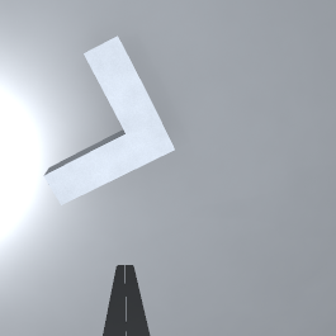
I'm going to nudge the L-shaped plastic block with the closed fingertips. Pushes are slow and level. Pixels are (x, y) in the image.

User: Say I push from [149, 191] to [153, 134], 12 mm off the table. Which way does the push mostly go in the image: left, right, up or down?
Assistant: up

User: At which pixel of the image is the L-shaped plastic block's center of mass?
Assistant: [113, 129]

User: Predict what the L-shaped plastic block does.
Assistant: It slides, and turns counterclockwise by about 20° (seen from above).
